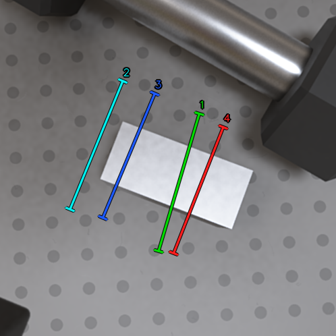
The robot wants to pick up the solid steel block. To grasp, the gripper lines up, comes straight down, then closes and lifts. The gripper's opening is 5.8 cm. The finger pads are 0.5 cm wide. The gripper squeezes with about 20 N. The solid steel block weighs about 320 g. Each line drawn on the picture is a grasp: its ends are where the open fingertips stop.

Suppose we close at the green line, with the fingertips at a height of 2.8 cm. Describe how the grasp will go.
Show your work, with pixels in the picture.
Open fingertips: (158, 251) and (199, 113)
Way in: clear.
The fingers overlap it by 0.3 cm from their tips.
Width at the pads: 2.4 cm
Once gripped, the pads press on it head-on.
Weight: about 320 g
Center of mass: (173, 178), 0.2 cm horizontally from the middle of where it's gripped
The pads can hold that.
Answer: It's held firmly, and lifts cleanly.
